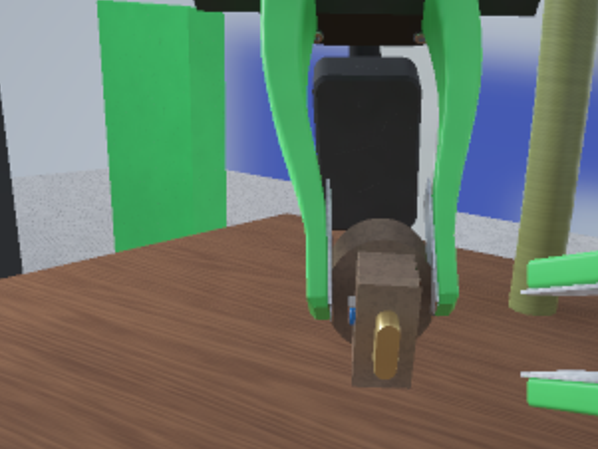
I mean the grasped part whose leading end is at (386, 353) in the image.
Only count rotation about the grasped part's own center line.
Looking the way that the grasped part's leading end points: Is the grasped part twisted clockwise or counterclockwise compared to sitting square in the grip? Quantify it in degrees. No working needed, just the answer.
5° counterclockwise
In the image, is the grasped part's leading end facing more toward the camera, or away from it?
Toward
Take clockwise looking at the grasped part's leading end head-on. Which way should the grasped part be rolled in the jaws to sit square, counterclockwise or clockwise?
Counterclockwise
